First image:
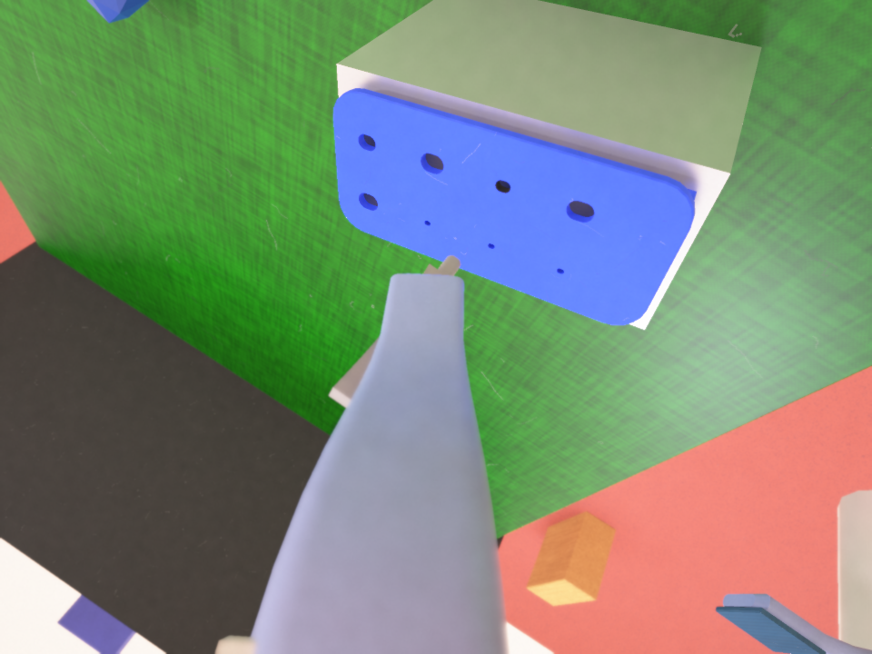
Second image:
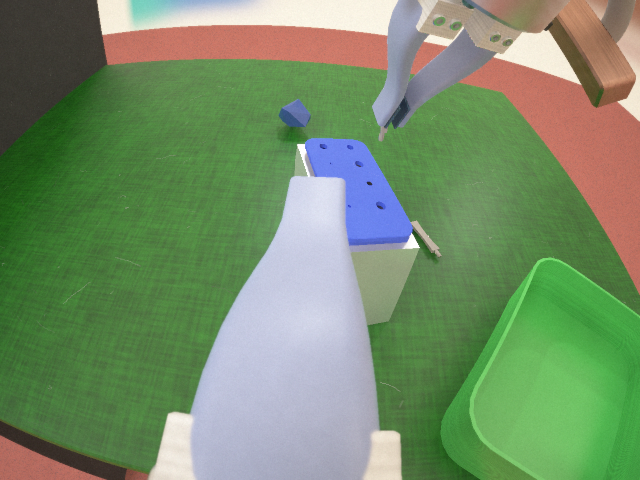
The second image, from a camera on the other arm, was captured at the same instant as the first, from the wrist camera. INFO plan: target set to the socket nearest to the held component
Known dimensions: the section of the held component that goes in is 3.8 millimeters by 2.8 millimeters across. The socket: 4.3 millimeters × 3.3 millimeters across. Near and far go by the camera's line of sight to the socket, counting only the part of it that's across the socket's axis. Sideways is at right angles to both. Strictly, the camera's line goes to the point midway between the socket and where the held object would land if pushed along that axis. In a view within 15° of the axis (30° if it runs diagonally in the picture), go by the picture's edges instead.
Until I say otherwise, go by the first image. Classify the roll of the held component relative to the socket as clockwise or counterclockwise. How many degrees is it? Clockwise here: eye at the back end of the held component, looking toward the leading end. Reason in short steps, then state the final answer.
Across its leading end, its midline runs from (448, 256) to (460, 264)
Matched to the socket, that would run from (448, 258) to (460, 262)
So it's rolled about 21° clockwise
Answer: Clockwise, 21°

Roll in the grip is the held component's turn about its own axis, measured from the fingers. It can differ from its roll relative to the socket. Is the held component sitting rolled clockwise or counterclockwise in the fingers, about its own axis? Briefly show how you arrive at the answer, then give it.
Across its leading end, its midline runs from (448, 256) to (460, 264)
Square in the fingers, that would run from (448, 258) to (460, 262)
So it's rolled about 25° clockwise
Answer: Clockwise

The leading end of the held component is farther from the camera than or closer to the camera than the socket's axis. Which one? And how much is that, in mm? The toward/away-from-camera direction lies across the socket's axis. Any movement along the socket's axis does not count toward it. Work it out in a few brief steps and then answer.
The first image: leading end at (454, 260), socket at (502, 186)
The second image: leading end at (380, 139), socket at (369, 183)
Let g be the gap along the axis, d the offset away from the first image's camera, and s the offset to the right in the first image
s ≈ 2.4 mm
In the first image it looks 19.3 mm out along the axis: 0.55 g + 0.84 d - 0.01 s = 19.3
In the second image it looks 26.2 mm out along the axis: 0.83 g - 0.04 d - 0.55 s = 26.2
Solving: g = 33.2 mm, d = 1.3 mm
Answer: Farther, 1.3 mm

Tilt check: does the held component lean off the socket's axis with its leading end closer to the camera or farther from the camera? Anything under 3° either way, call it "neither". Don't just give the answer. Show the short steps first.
Leading end at (454, 260)
10 mm back along its center line: (436, 285)
If it were straight, that would be at (434, 284)
The difference has a component of 0.0 px farther from the camera
At about 3.17 px/mm, that's 0.0 / 3.17 = 0.0 mm
Its back end leans asin(0.0 / 10) = 0° that way
Answer: neither
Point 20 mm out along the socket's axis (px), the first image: (472, 222)
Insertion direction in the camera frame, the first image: [0.46, -0.62, 0.63]
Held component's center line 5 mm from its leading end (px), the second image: (382, 132)
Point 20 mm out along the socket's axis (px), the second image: (377, 157)
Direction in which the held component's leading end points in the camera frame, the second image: [-0.15, 0.67, 0.72]
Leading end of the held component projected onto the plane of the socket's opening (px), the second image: (366, 184)
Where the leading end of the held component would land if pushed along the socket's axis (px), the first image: (506, 195)

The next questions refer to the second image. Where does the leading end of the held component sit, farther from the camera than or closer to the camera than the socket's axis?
Closer
